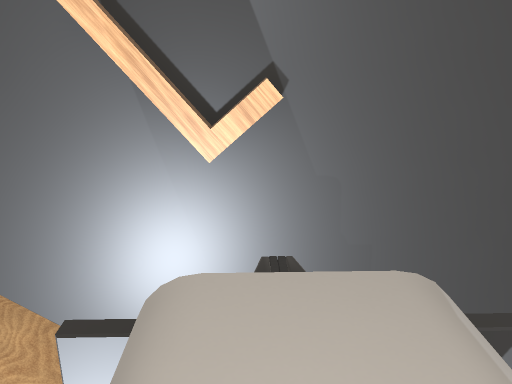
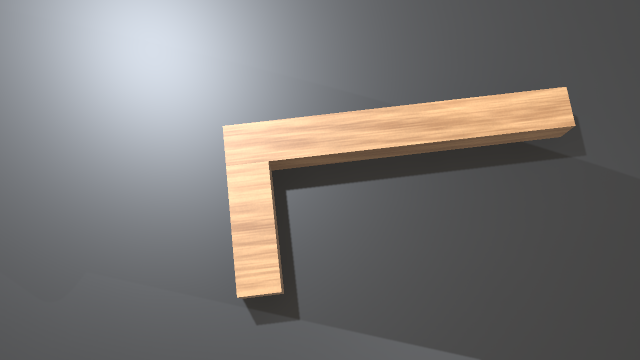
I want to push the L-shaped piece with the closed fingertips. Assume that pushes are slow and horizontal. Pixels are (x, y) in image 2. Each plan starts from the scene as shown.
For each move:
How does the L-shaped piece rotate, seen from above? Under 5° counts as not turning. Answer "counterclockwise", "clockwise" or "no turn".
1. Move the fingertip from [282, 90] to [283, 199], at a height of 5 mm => counterclockwise
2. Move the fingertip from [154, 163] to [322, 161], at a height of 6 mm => no turn
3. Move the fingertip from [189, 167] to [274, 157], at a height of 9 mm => no turn
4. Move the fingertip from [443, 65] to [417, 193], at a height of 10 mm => clockwise
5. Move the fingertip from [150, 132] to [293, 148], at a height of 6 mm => no turn
